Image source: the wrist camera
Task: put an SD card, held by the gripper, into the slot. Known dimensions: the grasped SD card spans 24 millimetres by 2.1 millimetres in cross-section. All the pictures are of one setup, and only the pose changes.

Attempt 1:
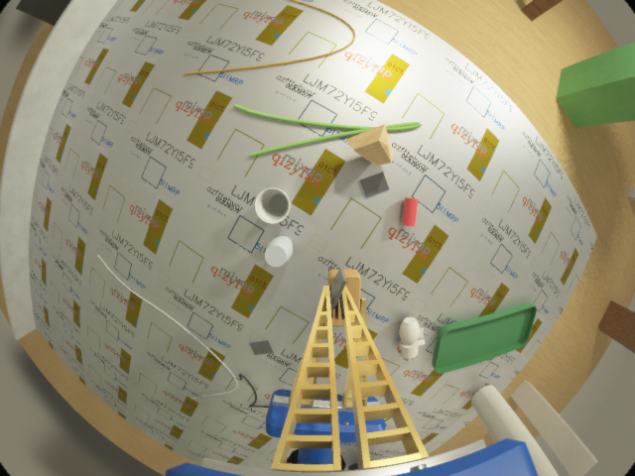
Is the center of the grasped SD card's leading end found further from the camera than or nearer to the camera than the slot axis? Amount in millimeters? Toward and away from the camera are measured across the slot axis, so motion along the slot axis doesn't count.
Nearer, 19.0 mm

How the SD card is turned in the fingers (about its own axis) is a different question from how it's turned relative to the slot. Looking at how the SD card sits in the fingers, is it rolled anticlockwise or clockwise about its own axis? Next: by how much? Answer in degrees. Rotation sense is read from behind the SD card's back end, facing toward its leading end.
Clockwise, 23°

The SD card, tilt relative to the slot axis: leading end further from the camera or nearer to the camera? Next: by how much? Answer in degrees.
Further, 1°

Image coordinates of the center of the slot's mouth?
[336, 305]

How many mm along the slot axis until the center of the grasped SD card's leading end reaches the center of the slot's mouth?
0.6 mm

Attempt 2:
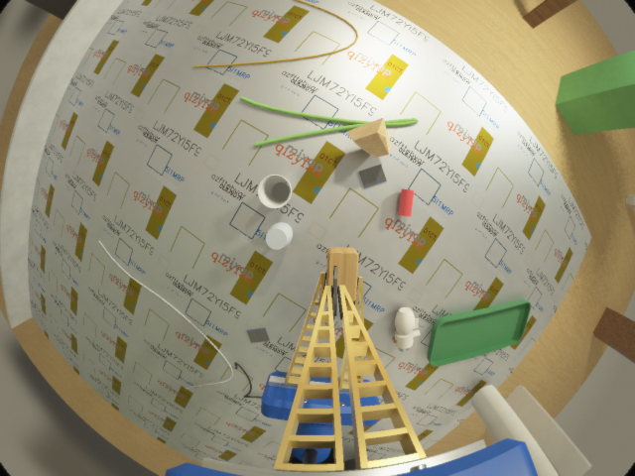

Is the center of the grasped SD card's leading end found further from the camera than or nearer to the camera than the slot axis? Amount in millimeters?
Nearer, 2.8 mm

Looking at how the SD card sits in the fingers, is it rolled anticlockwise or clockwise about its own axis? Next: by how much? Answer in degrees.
0°

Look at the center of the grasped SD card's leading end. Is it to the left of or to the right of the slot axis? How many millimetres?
Right, 0.8 mm

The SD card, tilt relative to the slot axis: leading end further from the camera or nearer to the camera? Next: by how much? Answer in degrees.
Further, 3°

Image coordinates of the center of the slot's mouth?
[334, 280]

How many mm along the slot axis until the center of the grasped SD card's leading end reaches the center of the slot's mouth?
13.3 mm

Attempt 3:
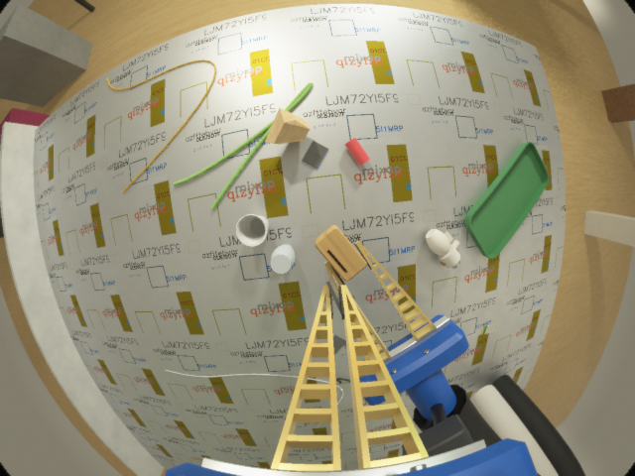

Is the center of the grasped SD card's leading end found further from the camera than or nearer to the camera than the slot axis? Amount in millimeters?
Further, 7.6 mm

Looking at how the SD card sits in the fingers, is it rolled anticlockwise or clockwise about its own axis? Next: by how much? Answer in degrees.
Anticlockwise, 24°

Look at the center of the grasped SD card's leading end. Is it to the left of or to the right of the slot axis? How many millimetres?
Left, 7.7 mm

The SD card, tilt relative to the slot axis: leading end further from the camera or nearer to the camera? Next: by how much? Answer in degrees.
Further, 1°

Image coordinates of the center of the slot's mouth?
[337, 261]

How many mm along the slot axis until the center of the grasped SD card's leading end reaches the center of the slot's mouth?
Can't tell exactly from nearly end-on: about 9 to 30 mm. A side view would settle it.

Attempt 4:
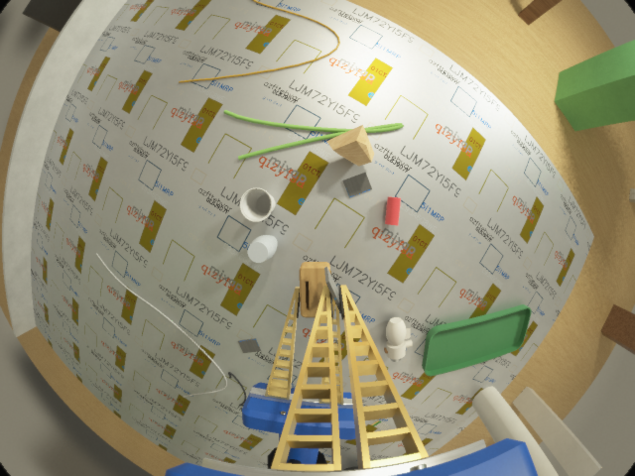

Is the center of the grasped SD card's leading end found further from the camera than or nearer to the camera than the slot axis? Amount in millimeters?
Nearer, 15.0 mm

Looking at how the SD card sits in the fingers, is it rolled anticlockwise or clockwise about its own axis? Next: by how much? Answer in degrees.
Anticlockwise, 24°

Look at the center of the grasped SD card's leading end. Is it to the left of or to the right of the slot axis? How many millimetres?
Right, 18.3 mm

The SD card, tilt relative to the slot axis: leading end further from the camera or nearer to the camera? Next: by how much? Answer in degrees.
Nearer, 2°

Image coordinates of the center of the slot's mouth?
[307, 296]

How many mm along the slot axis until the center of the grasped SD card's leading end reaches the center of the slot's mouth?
8.1 mm

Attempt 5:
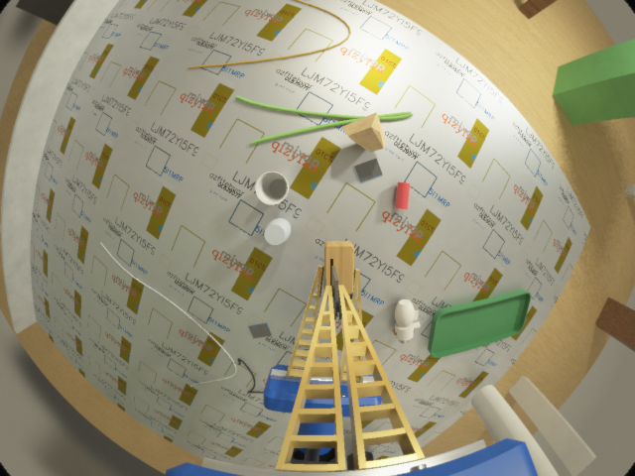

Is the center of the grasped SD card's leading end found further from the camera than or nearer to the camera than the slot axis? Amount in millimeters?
0.0 mm

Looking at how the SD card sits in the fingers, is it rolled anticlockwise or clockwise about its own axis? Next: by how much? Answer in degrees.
0°

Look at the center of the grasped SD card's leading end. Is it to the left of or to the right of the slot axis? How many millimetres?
0.0 mm

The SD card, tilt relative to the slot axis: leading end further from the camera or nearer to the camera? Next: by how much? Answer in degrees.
0°

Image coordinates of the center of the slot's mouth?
[331, 273]

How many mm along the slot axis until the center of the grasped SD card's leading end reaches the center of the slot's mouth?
Can't tell exactly at this size: about 5 to 26 mm. A closer look would help.

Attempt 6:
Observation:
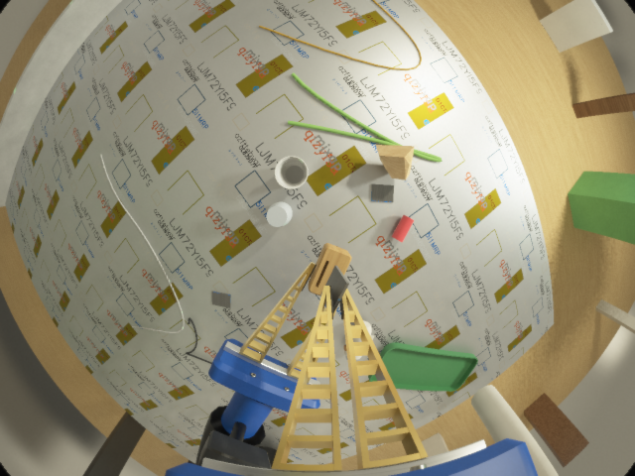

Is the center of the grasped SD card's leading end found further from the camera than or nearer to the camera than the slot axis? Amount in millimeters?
Nearer, 3.0 mm

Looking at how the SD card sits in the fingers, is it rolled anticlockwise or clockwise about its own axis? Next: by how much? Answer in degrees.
Clockwise, 25°

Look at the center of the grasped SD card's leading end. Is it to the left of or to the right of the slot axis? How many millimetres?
Right, 4.4 mm

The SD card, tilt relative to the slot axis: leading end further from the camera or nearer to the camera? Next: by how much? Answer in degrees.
Nearer, 4°

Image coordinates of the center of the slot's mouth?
[322, 274]

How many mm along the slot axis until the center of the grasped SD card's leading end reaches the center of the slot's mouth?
Can't tell exactly at this size: about 11 to 32 mm. A closer look would help.

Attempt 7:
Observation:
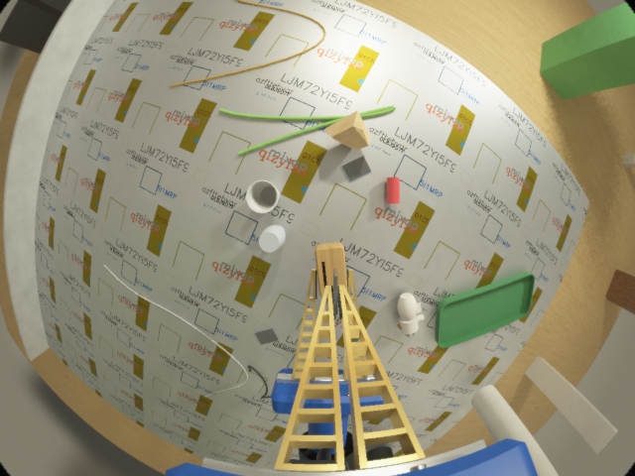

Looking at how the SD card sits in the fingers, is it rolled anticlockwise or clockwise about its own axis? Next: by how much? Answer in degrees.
0°

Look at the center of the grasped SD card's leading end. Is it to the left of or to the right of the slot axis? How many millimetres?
Right, 6.9 mm

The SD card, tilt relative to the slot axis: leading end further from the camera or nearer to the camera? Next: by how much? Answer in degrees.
Further, 8°

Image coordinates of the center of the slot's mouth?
[324, 276]

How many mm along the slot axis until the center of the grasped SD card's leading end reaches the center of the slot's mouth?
Can't tell exactly at this size: about 8 to 29 mm. A closer look would help.

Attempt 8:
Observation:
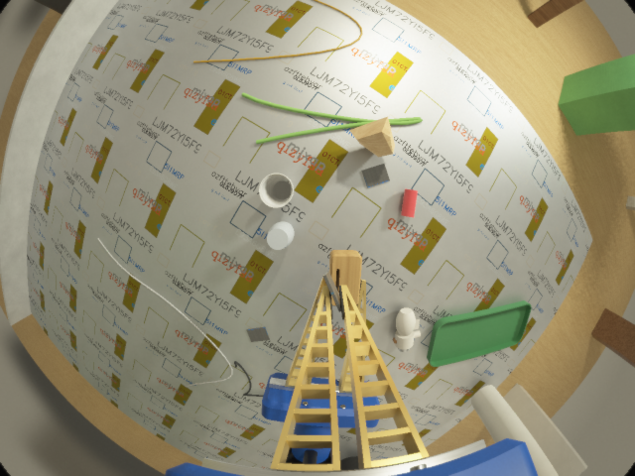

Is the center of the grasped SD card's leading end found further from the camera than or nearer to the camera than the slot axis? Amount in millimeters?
Nearer, 2.4 mm

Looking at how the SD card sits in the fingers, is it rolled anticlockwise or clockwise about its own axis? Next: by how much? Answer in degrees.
Anticlockwise, 24°

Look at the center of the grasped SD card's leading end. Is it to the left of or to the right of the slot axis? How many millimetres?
Left, 2.7 mm

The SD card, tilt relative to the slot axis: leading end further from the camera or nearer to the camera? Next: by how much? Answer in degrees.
Further, 14°

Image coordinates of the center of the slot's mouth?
[337, 284]

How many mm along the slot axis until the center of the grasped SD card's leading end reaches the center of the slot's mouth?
10.0 mm
